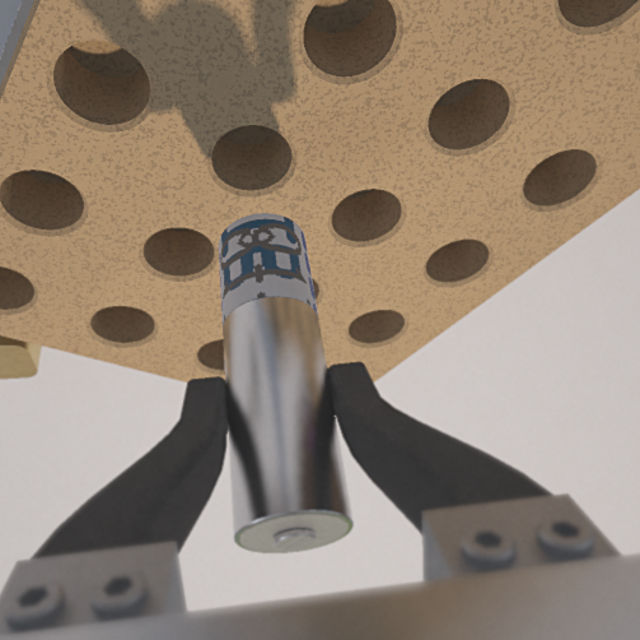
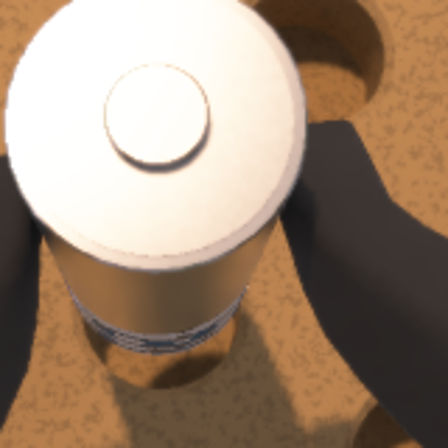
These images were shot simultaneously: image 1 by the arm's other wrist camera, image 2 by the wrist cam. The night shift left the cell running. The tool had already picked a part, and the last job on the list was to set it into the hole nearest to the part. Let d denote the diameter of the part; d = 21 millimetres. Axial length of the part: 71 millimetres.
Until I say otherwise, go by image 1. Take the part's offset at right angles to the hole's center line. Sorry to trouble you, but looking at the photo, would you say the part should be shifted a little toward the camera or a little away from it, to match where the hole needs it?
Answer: toward
